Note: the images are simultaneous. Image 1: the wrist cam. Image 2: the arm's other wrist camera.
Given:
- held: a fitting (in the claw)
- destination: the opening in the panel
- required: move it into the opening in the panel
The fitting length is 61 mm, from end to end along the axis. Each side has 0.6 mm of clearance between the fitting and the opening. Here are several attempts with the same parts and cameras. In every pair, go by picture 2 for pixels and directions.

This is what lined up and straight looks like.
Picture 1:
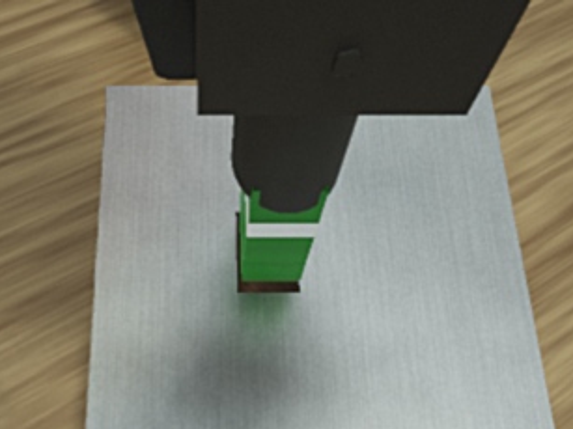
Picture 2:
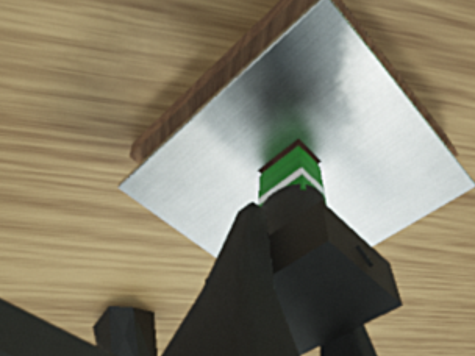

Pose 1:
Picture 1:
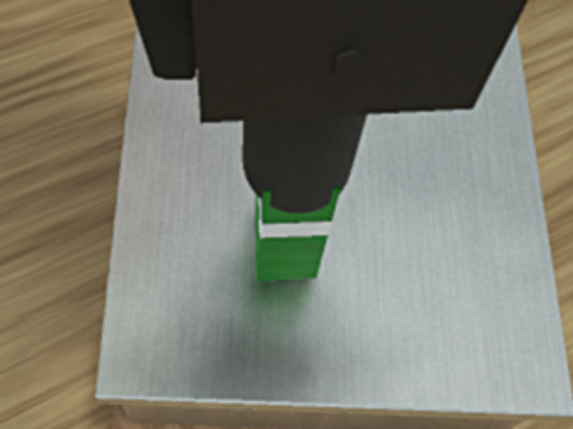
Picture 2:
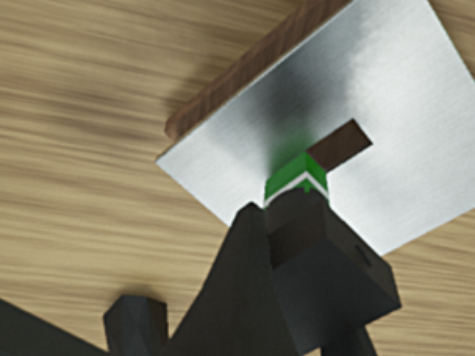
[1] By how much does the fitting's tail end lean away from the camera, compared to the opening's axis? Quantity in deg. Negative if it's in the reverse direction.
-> -1.8
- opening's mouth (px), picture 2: (339, 147)

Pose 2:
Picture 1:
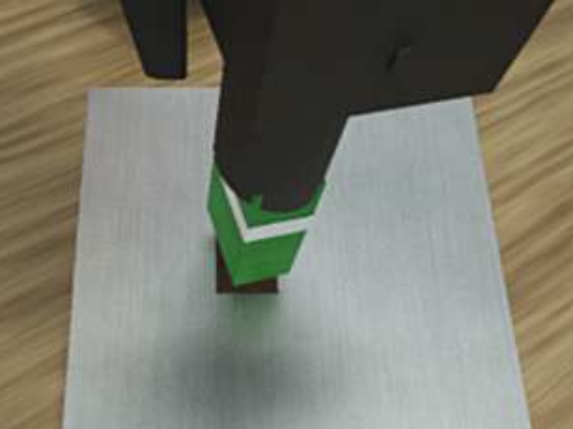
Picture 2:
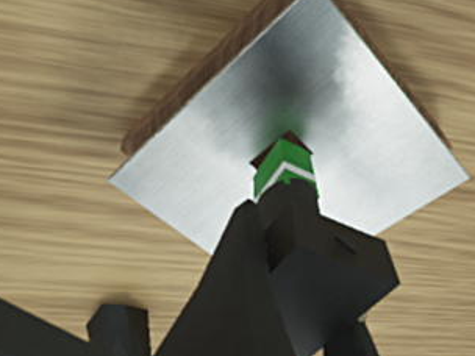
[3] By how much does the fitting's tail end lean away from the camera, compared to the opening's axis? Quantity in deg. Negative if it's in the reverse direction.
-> 3.7
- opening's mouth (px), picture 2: (280, 158)

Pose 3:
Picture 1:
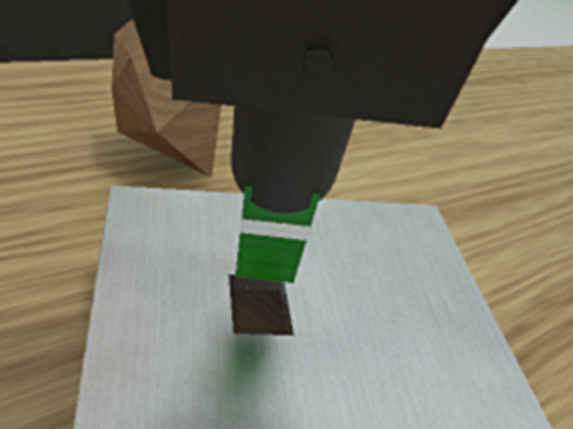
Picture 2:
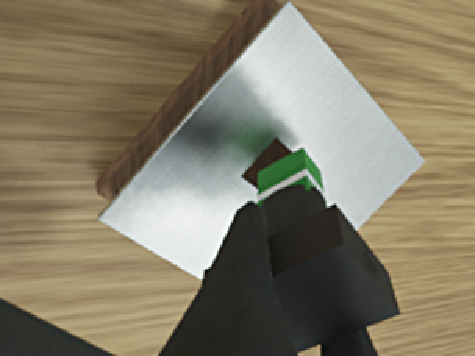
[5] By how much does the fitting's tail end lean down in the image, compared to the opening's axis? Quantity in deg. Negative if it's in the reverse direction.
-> 10.5
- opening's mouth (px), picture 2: (269, 166)

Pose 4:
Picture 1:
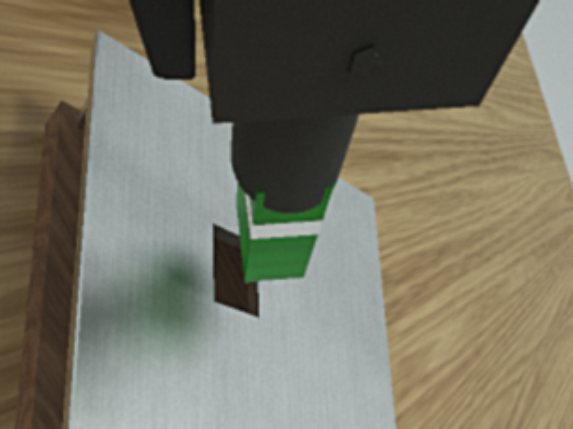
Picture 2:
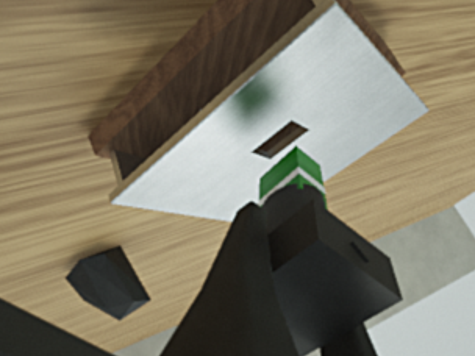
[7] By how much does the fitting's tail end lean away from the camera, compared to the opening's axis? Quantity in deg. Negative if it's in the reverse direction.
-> -31.7
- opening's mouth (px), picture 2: (280, 141)
